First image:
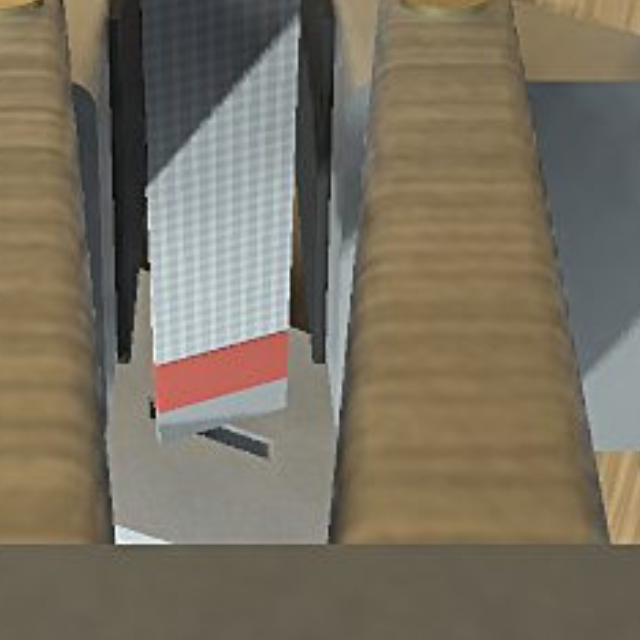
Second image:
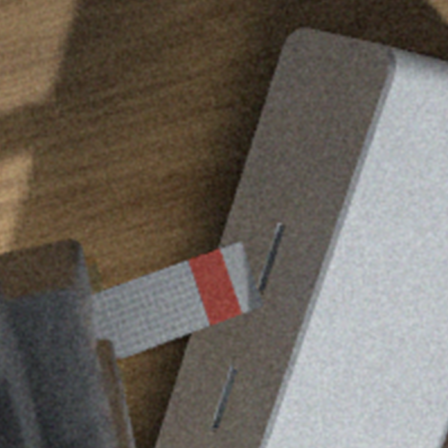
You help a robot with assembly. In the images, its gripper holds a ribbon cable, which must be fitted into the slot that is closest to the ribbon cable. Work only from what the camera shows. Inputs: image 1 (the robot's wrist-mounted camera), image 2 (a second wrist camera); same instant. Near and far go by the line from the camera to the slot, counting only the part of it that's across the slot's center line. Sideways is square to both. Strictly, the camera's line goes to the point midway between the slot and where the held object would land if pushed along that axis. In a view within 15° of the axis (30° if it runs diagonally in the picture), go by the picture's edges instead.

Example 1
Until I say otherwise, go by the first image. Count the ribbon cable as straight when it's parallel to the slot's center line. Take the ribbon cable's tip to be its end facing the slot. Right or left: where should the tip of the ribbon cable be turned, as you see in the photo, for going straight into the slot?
left

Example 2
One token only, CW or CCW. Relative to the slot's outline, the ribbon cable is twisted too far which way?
CCW

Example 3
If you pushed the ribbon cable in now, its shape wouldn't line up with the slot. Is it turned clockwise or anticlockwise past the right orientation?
It's turned anticlockwise past it.

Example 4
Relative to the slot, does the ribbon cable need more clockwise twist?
Yes.

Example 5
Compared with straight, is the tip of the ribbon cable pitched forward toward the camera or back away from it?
The tip is pitched back away from the camera.

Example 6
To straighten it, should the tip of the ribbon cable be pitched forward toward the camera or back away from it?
The tip should be pitched forward toward the camera.

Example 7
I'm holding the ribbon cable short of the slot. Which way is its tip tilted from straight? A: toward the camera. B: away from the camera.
B

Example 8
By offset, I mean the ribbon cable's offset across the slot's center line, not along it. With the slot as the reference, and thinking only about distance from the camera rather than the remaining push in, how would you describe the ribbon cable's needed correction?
Further from the camera

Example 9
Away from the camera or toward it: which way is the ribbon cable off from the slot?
toward

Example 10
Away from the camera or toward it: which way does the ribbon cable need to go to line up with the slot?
away

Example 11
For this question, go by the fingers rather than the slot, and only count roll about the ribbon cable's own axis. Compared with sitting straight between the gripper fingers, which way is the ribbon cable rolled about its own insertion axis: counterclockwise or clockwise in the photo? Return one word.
counterclockwise
